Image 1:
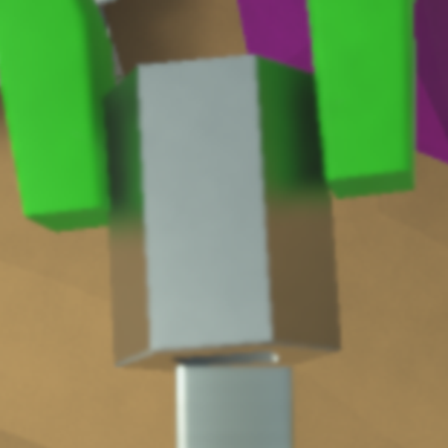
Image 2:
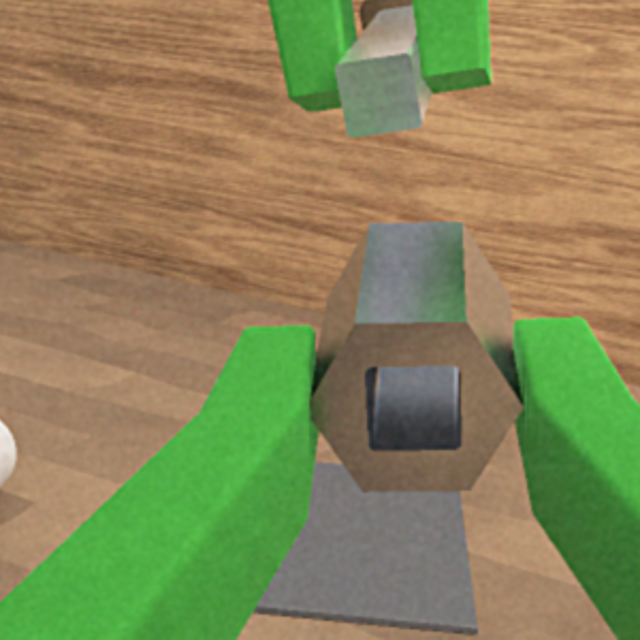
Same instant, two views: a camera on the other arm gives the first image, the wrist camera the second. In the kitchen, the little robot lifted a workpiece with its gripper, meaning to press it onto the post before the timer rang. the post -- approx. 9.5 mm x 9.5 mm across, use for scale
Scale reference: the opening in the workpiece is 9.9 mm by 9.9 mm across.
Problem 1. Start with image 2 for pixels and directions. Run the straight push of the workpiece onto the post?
No. Tilt the workpiece's back end 4° to the left and 3° nearer to the camera, pivoting on its leading end. Roll it 8° anticlockwise, as seen from its back end. Move the workpiece 12 mm to the left and 23 mm nearer to the camera. Then guide it straight on.
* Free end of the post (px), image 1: (234,368)
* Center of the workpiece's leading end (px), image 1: (226,359)
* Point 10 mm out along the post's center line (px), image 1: (232,249)
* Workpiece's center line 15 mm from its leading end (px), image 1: (218,211)
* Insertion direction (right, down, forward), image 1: [0.01, 1.00, -0.10]
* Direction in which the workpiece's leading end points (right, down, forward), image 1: [0.05, 0.98, -0.18]
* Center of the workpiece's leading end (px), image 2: (418,295)
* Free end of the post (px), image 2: (378,96)
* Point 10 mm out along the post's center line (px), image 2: (369,113)
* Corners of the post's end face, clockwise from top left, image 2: (334,64), (410,52), (423,127), (347,138)
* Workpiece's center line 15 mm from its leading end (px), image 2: (416,350)
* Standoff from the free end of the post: 1 mm
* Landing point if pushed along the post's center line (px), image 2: (419,290)
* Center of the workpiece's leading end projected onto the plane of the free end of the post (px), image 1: (227,374)

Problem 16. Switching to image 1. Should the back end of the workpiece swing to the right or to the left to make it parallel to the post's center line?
Right
